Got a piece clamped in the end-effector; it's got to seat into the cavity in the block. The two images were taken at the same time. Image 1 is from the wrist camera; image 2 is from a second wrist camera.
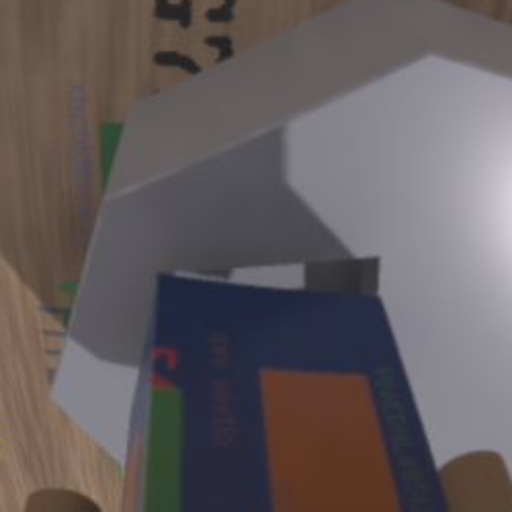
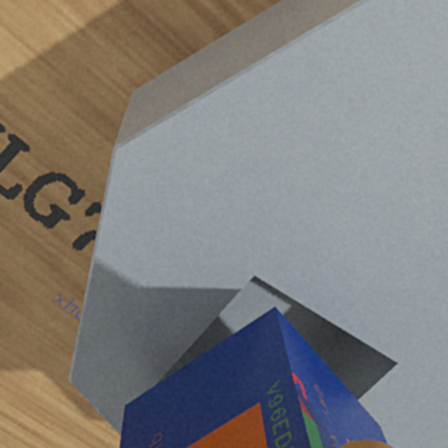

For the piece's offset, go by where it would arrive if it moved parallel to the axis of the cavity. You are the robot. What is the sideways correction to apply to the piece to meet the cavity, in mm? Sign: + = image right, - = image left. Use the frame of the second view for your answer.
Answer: +3.0 mm
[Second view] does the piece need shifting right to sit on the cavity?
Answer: yes
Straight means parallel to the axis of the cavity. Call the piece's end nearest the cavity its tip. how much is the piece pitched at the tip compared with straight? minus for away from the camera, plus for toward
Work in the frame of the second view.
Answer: -3°
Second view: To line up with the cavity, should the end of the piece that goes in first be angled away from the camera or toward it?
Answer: toward
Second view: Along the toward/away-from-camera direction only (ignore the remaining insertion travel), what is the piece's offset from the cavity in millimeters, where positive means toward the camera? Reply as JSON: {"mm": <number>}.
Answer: {"mm": -1.2}
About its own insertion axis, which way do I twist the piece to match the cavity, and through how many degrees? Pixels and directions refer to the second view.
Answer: Counterclockwise, through 16 degrees.
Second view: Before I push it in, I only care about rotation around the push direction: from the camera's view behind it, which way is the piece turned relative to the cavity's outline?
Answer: Clockwise
